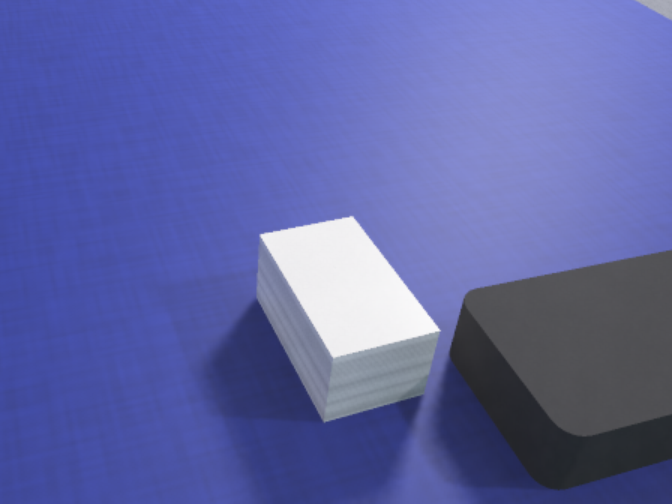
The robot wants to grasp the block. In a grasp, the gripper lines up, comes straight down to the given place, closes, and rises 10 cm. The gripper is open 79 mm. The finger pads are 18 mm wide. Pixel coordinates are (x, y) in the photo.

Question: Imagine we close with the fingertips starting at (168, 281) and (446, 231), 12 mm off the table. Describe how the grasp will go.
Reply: It's held firmly, and lifts cleanly.
